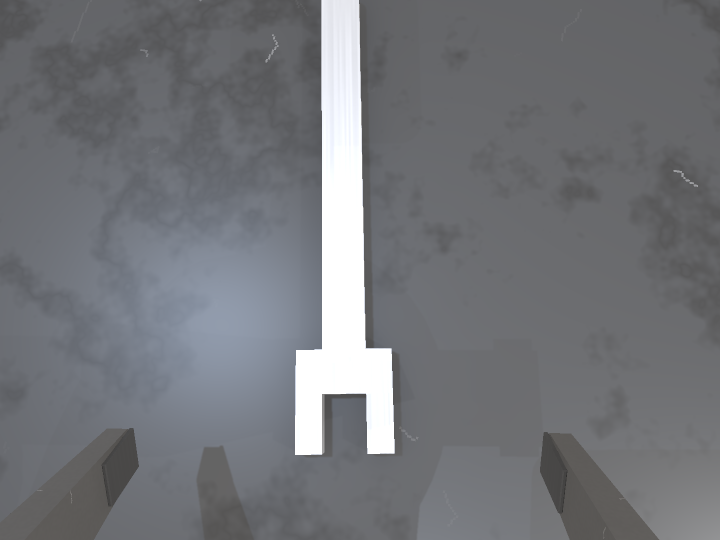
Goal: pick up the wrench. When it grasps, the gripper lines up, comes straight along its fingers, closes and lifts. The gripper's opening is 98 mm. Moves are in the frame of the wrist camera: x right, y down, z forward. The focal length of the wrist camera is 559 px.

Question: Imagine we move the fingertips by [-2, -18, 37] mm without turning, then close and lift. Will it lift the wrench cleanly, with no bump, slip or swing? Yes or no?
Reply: Yes
